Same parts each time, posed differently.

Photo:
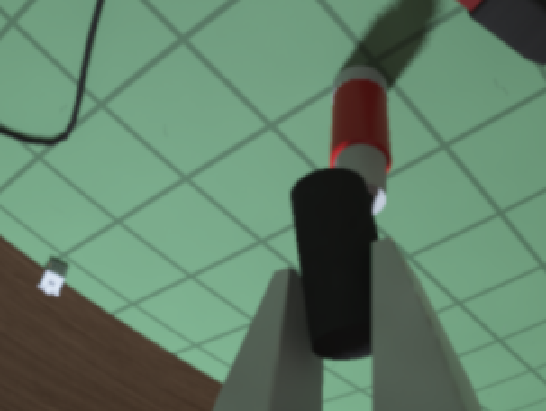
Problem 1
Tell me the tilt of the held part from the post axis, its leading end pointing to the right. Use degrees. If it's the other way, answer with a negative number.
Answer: -10
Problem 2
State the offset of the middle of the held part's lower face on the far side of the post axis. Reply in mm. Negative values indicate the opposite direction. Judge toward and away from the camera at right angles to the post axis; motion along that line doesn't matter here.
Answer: -13.6
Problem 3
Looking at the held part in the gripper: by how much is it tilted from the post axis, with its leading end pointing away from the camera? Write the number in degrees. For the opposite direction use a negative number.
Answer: -8

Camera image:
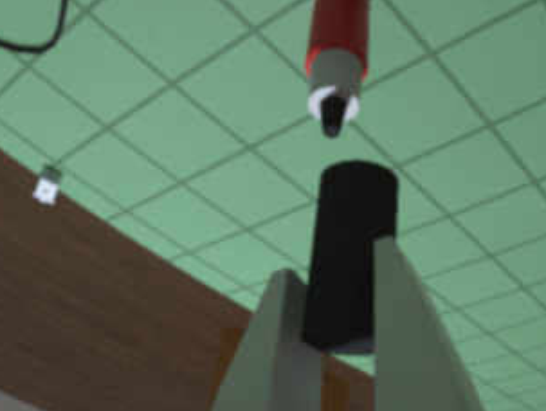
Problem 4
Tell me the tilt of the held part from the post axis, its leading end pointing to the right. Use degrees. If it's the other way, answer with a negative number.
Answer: 2
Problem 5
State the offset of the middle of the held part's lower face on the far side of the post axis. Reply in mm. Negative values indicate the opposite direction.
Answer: -1.5
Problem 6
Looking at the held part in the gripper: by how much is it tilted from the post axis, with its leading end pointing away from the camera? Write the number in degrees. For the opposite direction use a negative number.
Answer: -8
